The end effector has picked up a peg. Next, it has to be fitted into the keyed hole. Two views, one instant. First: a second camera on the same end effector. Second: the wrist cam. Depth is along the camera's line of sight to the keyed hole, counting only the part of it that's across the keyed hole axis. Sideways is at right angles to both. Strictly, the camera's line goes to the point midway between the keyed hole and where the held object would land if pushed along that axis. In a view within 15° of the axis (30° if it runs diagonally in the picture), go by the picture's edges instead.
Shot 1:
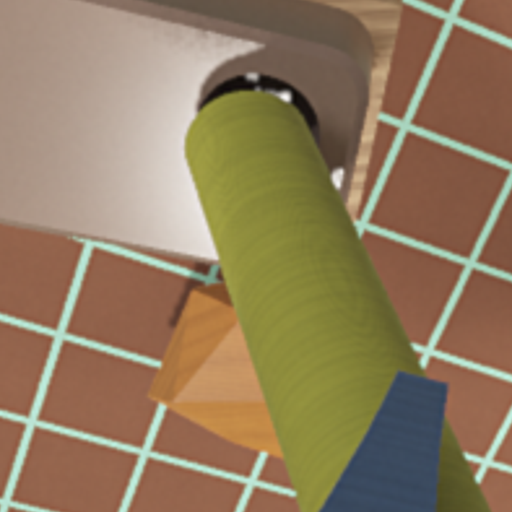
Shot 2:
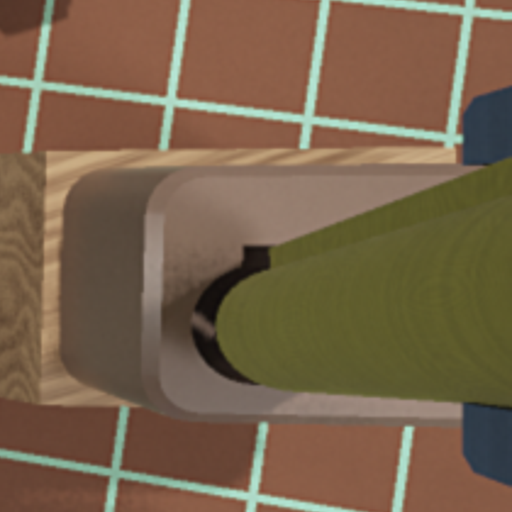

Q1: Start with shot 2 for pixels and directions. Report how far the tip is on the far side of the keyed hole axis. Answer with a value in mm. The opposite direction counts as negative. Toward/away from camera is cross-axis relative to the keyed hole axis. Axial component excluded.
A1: 1
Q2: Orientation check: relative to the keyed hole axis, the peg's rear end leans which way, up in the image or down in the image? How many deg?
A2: up, 4°
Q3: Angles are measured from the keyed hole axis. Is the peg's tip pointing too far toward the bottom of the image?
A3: Yes
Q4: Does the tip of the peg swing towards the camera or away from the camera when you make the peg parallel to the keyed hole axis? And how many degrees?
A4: towards, 21°
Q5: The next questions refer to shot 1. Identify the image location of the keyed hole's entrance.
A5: (258, 132)
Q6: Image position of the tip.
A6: (246, 142)
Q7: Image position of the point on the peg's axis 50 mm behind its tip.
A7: (341, 377)
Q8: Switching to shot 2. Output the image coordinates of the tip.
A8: (291, 329)
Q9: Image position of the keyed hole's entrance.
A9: (257, 324)
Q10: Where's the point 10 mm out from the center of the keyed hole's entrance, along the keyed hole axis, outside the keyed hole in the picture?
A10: (307, 334)
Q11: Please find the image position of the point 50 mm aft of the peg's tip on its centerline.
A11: (430, 313)
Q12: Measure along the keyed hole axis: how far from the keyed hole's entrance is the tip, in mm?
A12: 5 mm
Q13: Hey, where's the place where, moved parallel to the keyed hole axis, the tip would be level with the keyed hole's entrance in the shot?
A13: (266, 324)
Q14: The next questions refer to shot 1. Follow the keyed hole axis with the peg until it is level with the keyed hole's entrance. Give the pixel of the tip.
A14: (251, 130)
